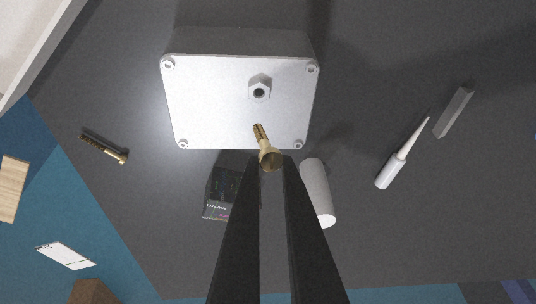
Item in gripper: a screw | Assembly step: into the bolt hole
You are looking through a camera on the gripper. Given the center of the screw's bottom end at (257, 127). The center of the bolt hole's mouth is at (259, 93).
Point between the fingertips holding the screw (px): (270, 159)
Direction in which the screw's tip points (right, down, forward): [-0.18, -0.42, 0.89]
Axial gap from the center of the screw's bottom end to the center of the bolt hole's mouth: 26.2 mm
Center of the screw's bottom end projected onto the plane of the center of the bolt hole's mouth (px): (256, 98)
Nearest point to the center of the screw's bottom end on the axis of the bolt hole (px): (260, 122)
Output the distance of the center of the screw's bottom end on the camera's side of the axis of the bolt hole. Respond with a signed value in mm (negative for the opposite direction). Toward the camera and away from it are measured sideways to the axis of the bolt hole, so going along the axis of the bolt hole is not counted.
-3.3
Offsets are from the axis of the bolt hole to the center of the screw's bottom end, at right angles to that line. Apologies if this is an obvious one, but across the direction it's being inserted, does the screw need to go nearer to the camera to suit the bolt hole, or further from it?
nearer
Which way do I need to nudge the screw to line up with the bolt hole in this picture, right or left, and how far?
Right, 1.7 mm
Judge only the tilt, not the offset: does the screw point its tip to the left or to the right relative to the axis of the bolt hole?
Left
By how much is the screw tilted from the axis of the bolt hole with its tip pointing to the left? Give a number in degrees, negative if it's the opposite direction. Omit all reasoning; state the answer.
8
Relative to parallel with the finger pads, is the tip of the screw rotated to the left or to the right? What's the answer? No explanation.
Left
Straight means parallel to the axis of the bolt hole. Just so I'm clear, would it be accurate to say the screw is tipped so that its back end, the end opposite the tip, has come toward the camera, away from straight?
Yes
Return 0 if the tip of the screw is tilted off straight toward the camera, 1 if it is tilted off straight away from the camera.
1
